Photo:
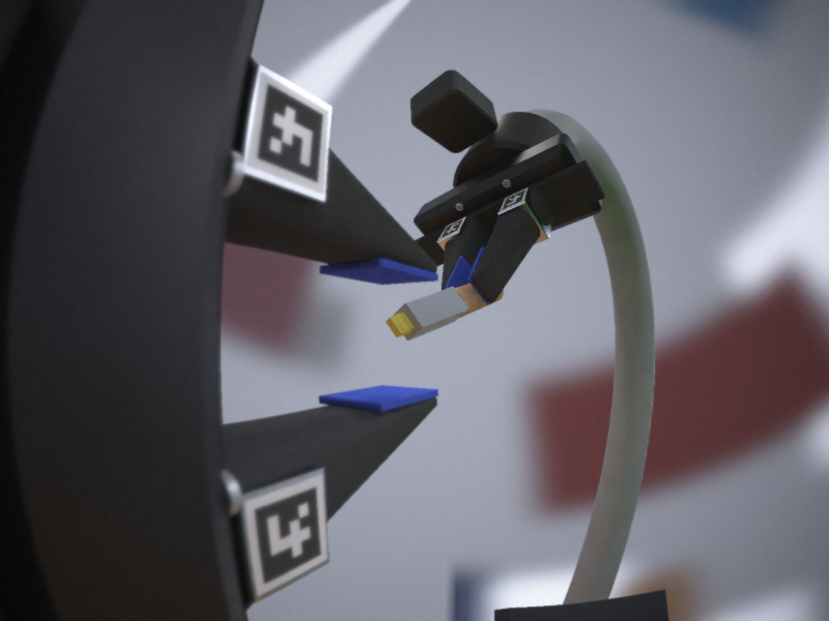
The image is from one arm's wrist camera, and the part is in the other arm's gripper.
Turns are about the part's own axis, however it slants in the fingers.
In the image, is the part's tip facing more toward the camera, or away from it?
Toward
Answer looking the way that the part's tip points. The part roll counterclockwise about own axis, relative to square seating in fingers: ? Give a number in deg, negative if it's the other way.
-19
